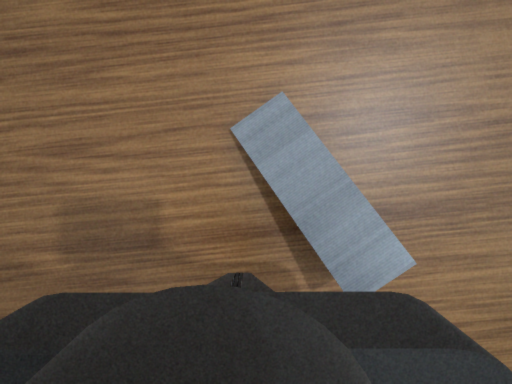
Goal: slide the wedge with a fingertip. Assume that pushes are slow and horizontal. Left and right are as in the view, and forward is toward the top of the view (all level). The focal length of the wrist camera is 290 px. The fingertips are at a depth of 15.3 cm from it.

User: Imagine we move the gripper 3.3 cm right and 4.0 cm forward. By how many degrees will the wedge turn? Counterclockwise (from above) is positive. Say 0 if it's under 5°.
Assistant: -20

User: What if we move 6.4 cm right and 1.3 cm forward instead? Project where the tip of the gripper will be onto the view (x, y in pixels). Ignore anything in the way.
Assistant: (361, 253)

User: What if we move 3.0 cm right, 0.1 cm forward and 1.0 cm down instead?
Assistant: (293, 267)

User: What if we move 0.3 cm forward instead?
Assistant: (239, 271)

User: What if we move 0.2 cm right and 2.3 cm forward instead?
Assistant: (243, 233)

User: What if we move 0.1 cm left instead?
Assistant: (237, 276)
